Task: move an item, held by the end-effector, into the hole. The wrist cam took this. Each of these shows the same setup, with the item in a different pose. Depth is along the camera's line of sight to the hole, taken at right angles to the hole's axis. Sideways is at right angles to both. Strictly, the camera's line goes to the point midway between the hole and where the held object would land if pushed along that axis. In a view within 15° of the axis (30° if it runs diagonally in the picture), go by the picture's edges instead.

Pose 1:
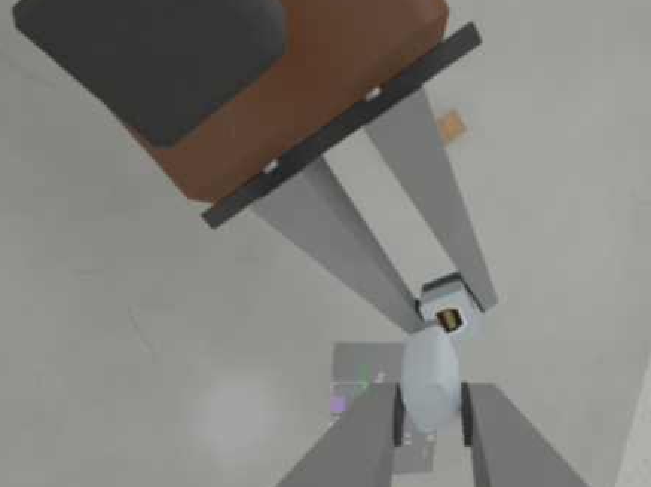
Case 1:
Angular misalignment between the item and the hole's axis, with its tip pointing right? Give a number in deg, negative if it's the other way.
0

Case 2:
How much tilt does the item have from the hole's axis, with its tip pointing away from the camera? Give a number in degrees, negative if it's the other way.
0

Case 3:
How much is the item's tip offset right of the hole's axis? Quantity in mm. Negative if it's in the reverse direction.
-6
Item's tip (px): (431, 332)
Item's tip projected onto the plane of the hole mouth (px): (431, 311)
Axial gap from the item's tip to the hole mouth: 17 mm

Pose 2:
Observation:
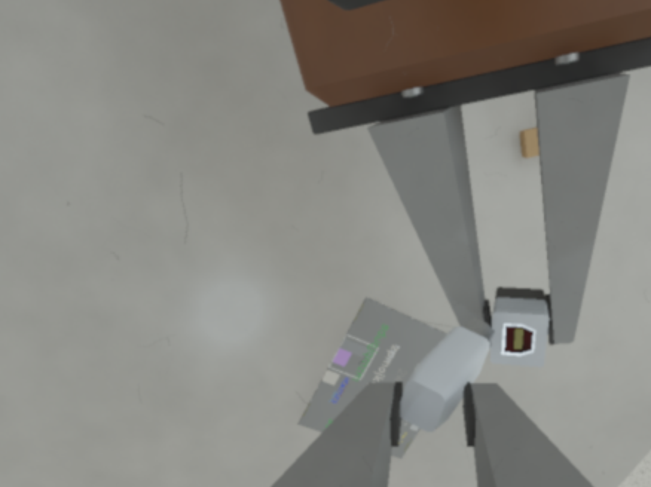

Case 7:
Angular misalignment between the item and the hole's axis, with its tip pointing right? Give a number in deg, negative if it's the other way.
13

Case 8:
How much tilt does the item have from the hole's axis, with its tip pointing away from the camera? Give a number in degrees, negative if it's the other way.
-1

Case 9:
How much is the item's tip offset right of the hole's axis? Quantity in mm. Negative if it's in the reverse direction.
-11
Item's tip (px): (480, 333)
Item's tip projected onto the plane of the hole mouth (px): (481, 330)
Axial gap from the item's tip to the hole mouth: 2 mm

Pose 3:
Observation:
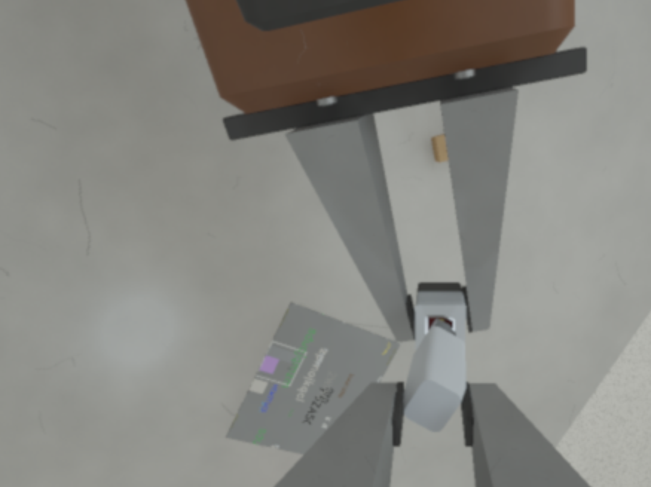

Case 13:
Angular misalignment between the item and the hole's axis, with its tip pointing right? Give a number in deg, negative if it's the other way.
3

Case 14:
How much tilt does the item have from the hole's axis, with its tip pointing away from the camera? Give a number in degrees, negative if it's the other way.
2
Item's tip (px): (440, 334)
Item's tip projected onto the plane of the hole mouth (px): (440, 323)
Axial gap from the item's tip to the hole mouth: 9 mm

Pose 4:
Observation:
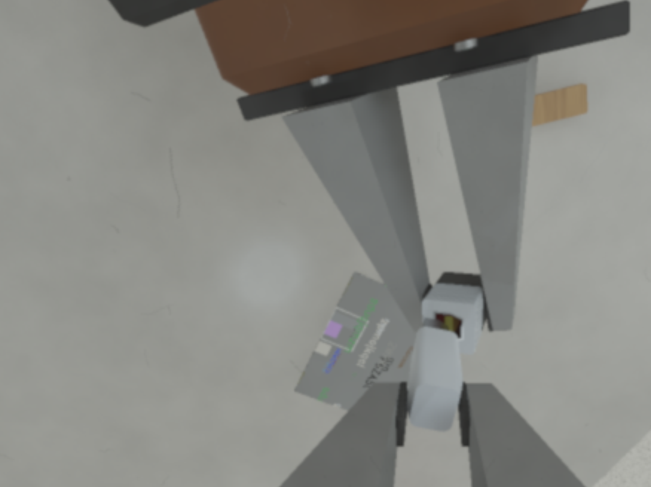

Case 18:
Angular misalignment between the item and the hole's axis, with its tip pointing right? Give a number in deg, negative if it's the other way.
-11

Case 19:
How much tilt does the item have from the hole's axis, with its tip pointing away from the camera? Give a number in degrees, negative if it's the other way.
11

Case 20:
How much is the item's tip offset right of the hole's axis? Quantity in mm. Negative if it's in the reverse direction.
-3
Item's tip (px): (433, 332)
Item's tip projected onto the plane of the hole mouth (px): (435, 330)
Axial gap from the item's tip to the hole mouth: 1 mm

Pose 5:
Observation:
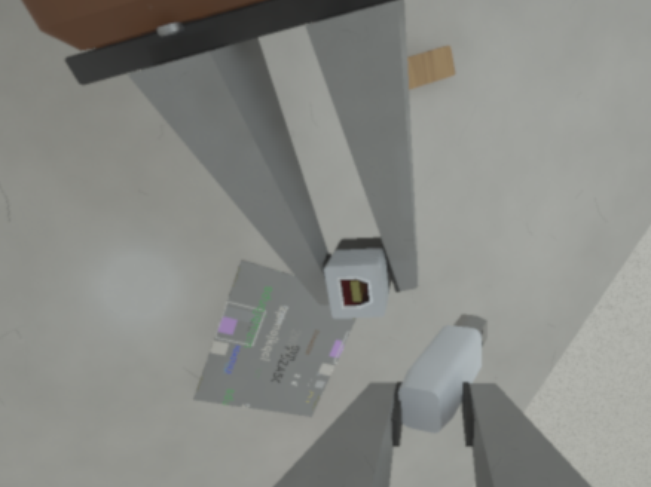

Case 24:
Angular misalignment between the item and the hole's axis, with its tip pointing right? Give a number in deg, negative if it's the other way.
22

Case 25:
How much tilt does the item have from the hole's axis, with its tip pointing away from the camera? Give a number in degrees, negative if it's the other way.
1

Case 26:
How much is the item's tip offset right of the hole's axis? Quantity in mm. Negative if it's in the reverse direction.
34
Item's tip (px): (474, 327)
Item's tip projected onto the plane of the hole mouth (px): (473, 320)
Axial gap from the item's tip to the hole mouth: 4 mm

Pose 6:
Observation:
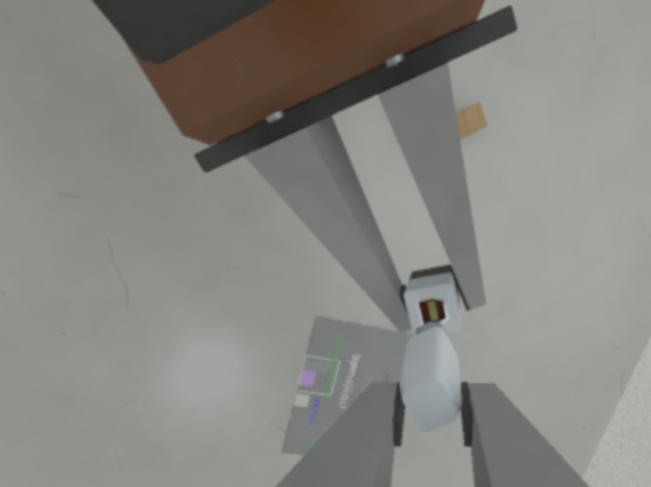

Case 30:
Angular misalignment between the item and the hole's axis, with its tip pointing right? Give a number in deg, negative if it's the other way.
-1

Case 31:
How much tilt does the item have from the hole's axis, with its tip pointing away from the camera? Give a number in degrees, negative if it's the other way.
2

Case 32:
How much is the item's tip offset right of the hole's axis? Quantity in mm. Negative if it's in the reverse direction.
1
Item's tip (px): (433, 334)
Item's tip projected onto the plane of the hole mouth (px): (435, 317)
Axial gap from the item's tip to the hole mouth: 14 mm

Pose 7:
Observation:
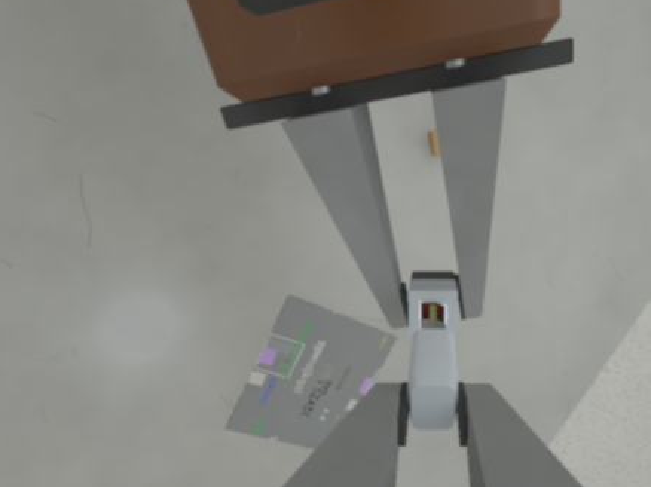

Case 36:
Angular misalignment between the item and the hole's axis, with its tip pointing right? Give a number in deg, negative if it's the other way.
0

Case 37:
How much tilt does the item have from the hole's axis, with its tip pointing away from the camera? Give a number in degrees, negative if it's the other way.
0

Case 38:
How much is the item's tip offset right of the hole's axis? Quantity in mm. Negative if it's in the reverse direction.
0
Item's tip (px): (432, 332)
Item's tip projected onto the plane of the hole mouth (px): (432, 315)
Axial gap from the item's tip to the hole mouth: 14 mm
